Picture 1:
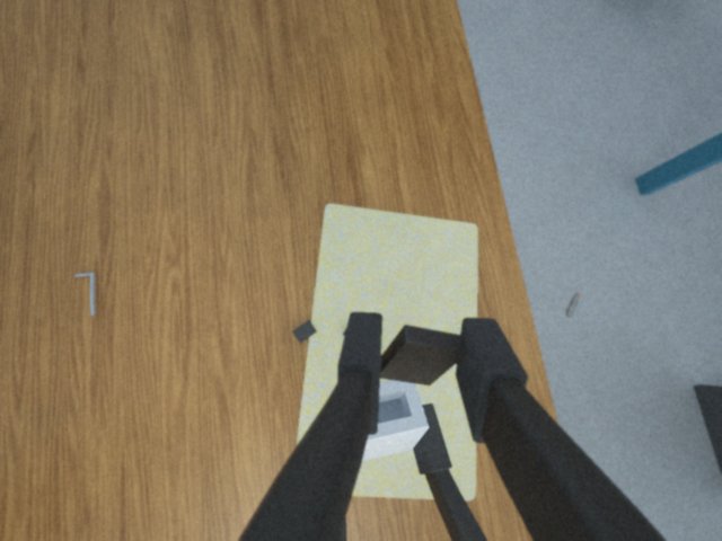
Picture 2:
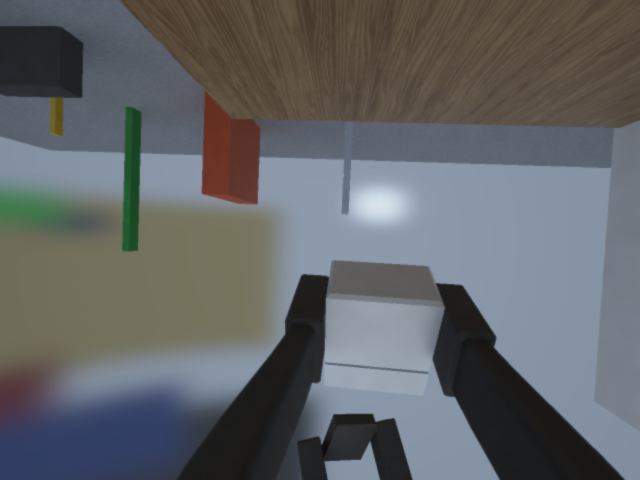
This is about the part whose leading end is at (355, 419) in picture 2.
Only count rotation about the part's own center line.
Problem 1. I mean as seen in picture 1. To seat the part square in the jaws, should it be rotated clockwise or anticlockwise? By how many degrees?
clockwise, 2°

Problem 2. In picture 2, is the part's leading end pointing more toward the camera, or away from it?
toward

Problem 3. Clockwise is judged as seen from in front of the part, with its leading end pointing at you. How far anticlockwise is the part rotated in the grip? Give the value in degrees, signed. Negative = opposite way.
-2
